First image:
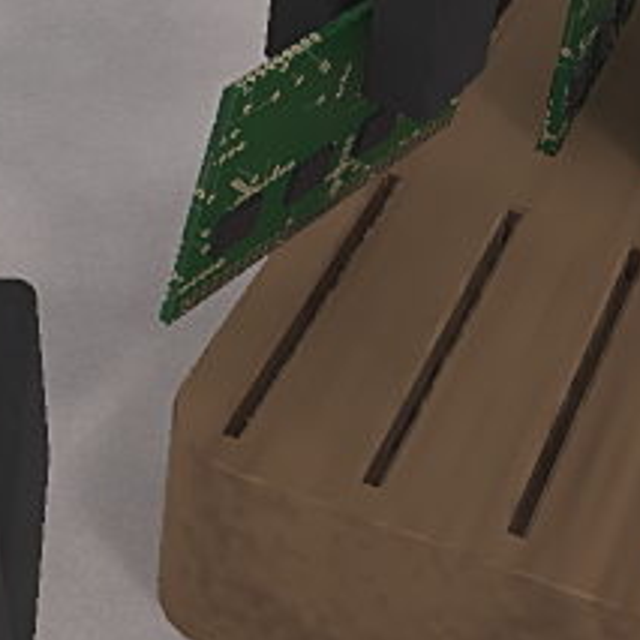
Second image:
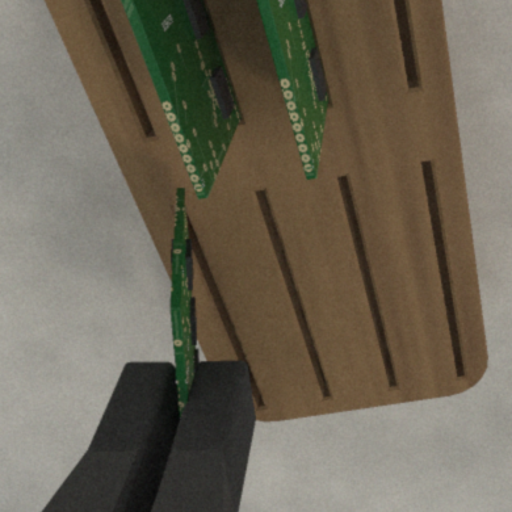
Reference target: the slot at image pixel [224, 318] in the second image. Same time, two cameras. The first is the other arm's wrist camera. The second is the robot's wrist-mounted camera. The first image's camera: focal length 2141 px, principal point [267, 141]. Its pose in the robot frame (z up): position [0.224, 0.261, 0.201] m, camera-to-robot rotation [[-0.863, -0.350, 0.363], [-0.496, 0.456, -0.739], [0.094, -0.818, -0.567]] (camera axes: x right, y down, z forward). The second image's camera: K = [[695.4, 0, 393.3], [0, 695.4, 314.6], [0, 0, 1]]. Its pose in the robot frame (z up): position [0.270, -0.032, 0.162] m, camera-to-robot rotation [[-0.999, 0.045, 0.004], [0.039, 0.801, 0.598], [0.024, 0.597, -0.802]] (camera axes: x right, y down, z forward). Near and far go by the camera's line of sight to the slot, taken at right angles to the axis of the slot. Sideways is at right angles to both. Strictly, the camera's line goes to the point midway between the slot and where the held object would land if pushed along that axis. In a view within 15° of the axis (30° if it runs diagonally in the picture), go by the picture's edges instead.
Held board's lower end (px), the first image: [314, 215]
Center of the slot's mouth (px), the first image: [319, 290]
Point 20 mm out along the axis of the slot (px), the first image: [337, 163]
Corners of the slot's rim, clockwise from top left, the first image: [386, 170], [400, 175], [239, 432], [223, 426]
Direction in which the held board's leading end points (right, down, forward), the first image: [-0.22, 0.71, 0.67]
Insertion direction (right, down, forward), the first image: [-0.09, 0.82, 0.57]
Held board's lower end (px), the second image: [189, 306]
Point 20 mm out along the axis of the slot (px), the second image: [208, 375]
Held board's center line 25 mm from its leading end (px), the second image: [187, 384]
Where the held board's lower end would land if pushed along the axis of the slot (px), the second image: [194, 293]
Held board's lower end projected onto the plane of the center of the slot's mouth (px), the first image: [310, 245]
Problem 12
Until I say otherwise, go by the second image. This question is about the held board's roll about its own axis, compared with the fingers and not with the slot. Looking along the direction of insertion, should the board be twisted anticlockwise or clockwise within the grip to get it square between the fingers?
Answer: anticlockwise
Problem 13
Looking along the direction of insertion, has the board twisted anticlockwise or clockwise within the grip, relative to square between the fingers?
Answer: clockwise
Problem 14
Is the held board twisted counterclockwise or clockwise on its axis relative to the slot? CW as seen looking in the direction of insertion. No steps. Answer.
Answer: Clockwise
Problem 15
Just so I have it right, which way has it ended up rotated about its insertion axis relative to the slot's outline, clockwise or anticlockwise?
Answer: Clockwise
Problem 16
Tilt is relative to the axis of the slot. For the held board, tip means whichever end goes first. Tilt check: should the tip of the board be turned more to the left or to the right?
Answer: right
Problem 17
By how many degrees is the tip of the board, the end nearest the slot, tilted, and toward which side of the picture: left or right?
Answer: 11° to the left
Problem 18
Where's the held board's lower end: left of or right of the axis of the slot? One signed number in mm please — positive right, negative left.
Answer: -8
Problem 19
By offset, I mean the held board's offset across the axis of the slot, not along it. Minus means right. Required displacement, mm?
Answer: -8 mm
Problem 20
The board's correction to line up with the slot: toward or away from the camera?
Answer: Away
